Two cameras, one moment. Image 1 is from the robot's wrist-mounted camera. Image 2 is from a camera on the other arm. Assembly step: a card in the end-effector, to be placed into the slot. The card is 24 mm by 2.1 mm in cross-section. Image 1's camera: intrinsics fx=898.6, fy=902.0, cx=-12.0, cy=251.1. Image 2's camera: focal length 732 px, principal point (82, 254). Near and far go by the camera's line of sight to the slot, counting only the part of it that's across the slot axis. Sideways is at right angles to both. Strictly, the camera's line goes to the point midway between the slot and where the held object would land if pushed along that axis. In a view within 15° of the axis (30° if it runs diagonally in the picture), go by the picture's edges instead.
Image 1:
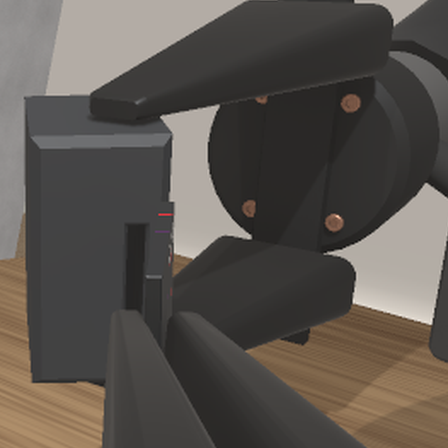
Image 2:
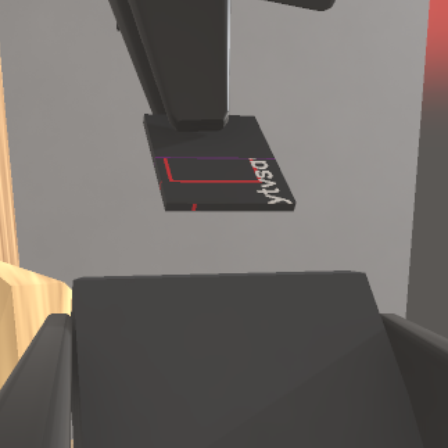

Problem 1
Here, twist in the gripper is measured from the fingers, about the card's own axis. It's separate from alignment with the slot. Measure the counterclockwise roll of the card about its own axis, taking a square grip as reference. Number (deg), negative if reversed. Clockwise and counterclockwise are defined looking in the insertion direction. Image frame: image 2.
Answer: 5

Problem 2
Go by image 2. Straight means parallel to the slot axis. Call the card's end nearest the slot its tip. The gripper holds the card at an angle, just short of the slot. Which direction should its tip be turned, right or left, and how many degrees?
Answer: Left, 4 degrees

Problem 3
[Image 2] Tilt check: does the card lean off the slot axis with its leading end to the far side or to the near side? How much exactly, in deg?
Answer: Near side, 13 degrees

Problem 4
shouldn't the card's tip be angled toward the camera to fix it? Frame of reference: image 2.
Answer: no

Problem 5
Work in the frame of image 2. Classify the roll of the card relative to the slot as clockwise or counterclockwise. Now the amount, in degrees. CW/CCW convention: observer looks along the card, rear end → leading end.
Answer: Counterclockwise, 1 degree

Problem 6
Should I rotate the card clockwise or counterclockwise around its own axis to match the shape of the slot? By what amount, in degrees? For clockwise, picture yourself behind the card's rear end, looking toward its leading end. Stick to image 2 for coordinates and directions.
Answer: Clockwise, 1 degree
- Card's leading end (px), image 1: (166, 271)
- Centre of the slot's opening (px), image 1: (134, 291)
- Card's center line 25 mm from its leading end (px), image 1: (156, 338)
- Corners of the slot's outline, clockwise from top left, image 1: (128, 226), (146, 226), (141, 352), (123, 353)
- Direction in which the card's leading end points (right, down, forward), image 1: [0.24, -0.35, 0.91]
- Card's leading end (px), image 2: (231, 207)
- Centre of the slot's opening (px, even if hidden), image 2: (186, 287)
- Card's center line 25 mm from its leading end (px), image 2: (204, 135)
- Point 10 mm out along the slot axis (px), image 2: (178, 241)
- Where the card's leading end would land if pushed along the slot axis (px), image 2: (247, 277)
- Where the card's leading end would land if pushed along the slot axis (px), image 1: (151, 239)
